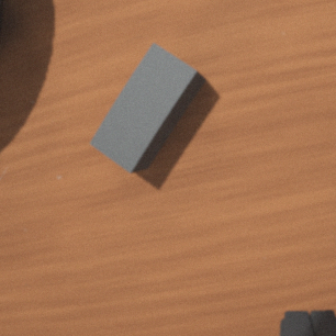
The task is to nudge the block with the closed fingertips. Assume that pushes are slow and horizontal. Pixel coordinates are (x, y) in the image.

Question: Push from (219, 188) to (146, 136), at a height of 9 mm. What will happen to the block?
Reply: It slides, and turns clockwise by about 30° (seen from above).

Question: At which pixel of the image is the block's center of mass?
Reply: (149, 109)
